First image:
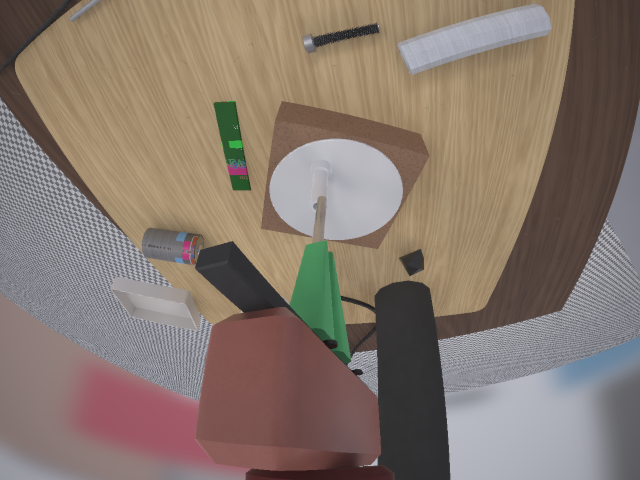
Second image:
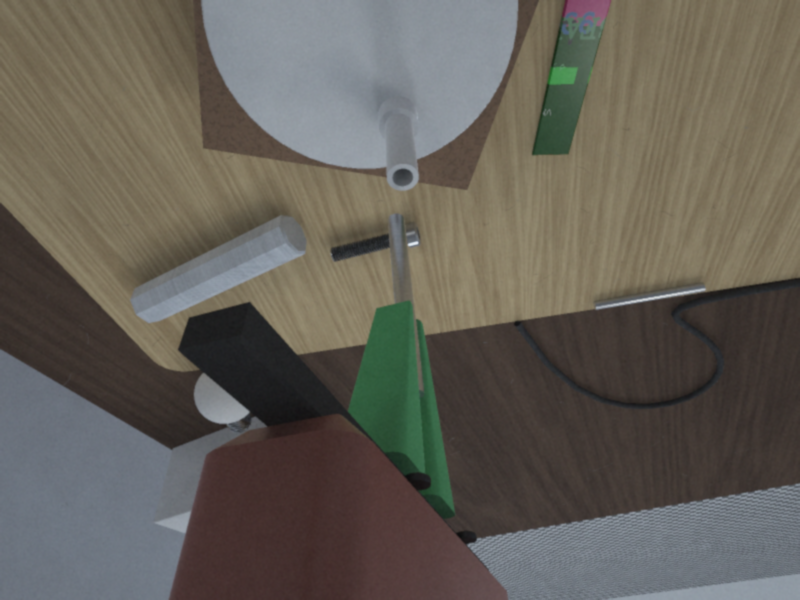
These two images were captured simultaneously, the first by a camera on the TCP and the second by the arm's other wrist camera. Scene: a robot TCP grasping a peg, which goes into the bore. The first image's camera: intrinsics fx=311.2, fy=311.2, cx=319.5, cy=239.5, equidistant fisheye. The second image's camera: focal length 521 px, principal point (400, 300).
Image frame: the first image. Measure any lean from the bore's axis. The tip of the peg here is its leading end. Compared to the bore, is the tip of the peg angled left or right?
Right.

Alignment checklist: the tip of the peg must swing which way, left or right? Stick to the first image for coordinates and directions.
left

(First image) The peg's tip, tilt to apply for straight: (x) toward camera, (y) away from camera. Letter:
x

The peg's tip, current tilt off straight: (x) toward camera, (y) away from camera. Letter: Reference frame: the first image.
y

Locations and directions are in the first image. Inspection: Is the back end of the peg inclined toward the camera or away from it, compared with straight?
The back end is inclined 3° toward the camera.

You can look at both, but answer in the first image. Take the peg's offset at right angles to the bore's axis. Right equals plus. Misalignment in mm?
1.9 mm

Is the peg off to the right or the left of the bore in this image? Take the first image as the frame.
The right

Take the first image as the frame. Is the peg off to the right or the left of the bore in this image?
The right

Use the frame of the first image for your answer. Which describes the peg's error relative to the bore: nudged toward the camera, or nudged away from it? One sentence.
It's nudged toward the camera.
